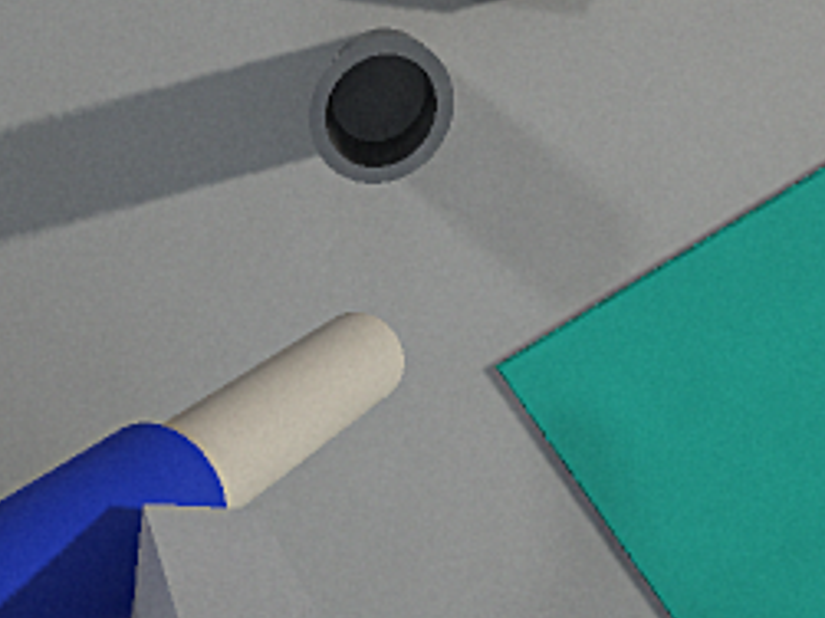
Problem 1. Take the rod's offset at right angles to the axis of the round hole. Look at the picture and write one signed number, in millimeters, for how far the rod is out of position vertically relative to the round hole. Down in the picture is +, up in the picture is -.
+35 mm
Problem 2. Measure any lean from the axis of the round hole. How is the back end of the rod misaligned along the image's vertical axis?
Tilted down
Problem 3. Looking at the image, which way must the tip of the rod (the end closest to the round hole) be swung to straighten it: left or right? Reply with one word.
left
